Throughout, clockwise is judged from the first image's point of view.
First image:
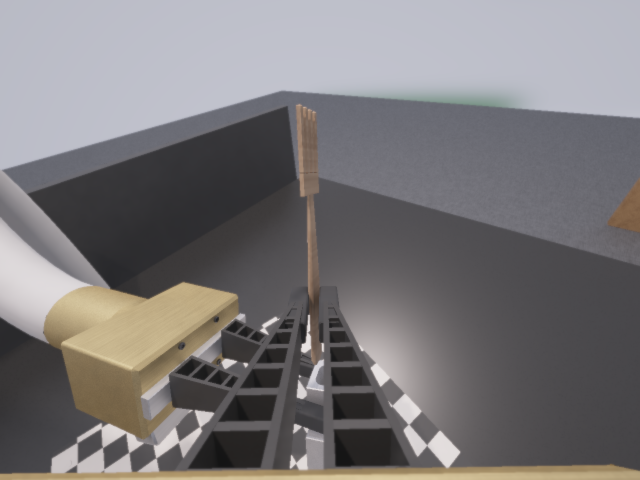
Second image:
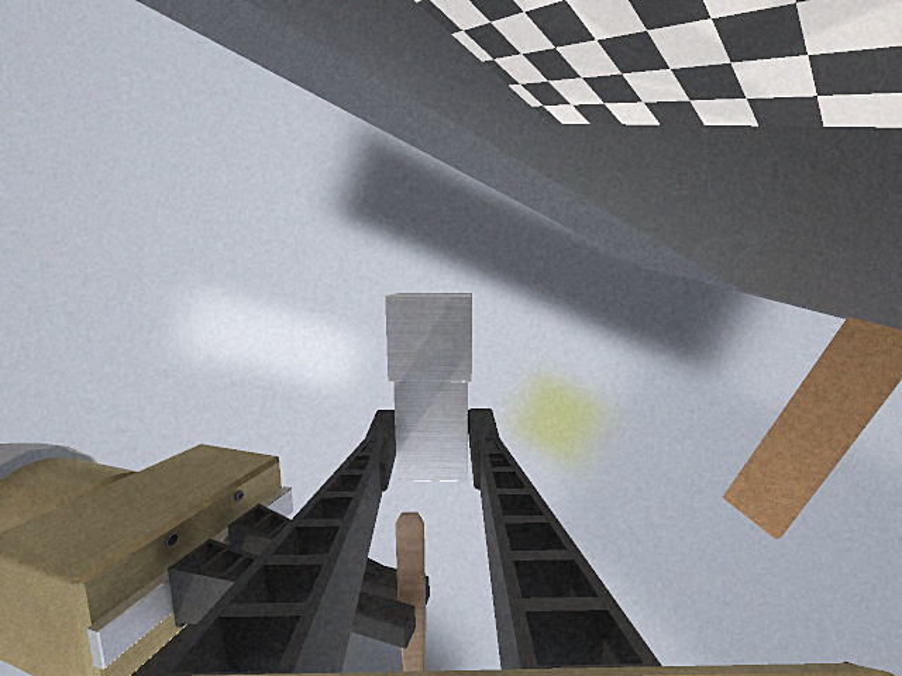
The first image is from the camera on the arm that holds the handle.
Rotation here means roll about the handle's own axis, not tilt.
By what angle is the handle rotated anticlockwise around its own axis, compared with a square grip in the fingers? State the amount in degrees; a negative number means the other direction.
-20

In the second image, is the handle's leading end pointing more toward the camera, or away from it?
toward
